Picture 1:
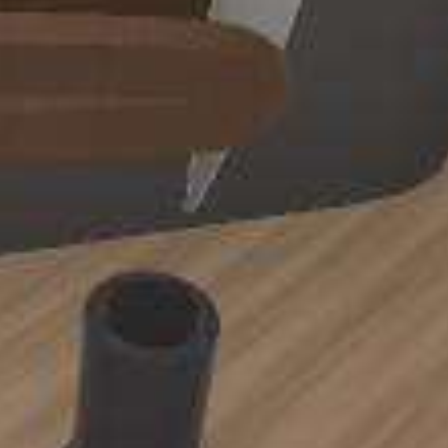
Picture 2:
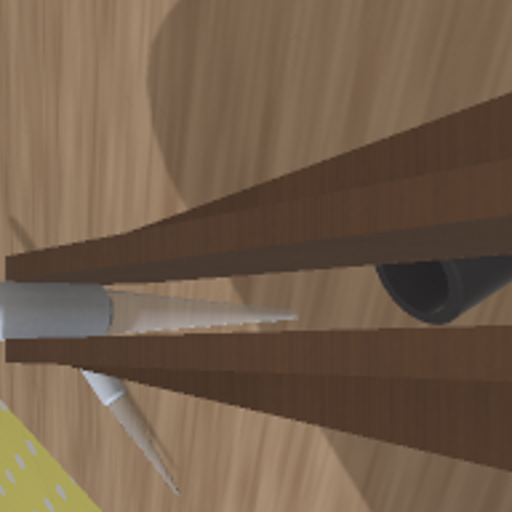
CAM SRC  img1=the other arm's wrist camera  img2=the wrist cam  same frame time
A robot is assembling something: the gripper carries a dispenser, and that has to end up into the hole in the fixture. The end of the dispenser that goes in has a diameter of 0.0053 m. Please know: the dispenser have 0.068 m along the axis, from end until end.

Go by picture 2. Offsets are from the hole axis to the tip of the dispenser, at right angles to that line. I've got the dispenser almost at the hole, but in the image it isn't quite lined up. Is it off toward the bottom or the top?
top
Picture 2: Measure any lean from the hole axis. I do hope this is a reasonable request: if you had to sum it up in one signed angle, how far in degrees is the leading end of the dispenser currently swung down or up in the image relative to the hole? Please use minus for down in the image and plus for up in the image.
-26°
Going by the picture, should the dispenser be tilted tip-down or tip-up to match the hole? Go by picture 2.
tip-up
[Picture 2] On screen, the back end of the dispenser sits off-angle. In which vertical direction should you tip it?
Down
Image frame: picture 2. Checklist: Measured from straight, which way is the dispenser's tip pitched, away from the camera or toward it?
The tip is pitched 10° away from the camera.
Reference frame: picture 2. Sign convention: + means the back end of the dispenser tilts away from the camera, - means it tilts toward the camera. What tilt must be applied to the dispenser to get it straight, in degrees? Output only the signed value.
+10
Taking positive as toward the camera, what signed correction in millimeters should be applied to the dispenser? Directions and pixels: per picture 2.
+1.2 mm
